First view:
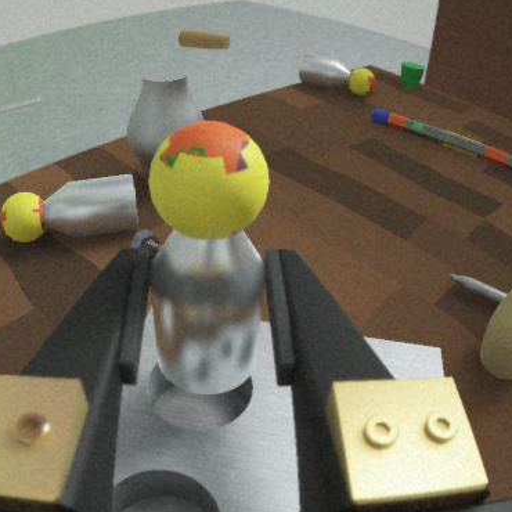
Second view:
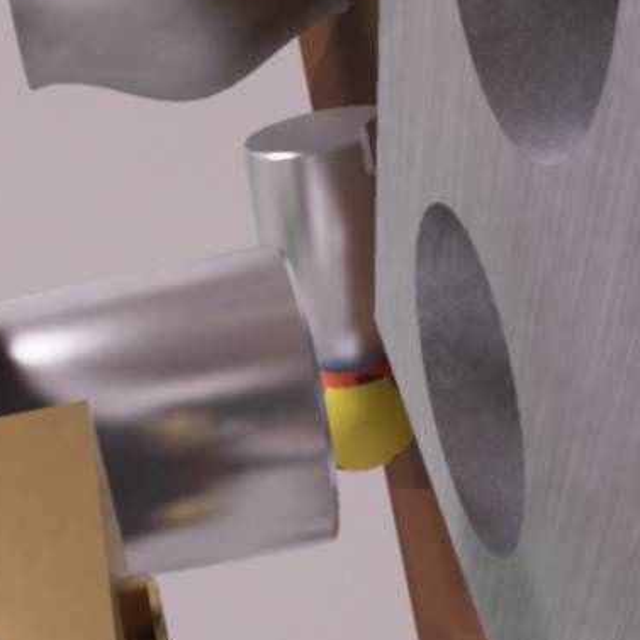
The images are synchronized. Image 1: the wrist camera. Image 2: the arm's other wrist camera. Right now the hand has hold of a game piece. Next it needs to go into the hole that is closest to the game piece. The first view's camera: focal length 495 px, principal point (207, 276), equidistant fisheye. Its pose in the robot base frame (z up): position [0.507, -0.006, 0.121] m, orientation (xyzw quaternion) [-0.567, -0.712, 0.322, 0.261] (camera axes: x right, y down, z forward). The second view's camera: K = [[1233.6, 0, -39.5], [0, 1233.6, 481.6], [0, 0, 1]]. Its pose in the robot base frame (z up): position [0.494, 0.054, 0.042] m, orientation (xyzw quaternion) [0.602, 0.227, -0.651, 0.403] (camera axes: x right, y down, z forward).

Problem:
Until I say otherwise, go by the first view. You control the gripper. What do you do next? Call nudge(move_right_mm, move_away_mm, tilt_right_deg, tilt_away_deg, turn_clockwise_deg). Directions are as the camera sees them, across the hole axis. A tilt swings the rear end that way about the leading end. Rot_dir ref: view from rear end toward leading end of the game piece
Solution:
nudge(-1.7, -0.2, 0, 0, 0)
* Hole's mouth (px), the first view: (199, 385)
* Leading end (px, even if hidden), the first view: (206, 355)
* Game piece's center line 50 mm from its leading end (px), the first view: (209, 164)
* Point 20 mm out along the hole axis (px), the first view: (199, 332)
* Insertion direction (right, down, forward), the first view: [-0.01, 0.75, 0.66]
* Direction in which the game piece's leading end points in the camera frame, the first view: [-0.01, 0.76, 0.66]
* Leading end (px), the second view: (305, 393)
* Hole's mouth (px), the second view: (464, 381)
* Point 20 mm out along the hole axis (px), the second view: (196, 434)
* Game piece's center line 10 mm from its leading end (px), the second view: (173, 419)
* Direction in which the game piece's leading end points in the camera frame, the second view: [0.97, -0.19, -0.17]
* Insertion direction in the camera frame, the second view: [0.97, -0.19, -0.17]
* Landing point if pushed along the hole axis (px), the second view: (463, 362)
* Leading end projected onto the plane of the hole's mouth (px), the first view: (206, 384)

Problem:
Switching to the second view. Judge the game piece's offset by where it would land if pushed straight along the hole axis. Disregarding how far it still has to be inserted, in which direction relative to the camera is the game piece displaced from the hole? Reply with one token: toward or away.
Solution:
toward

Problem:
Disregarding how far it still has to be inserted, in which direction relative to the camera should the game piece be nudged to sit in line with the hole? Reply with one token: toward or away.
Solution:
away
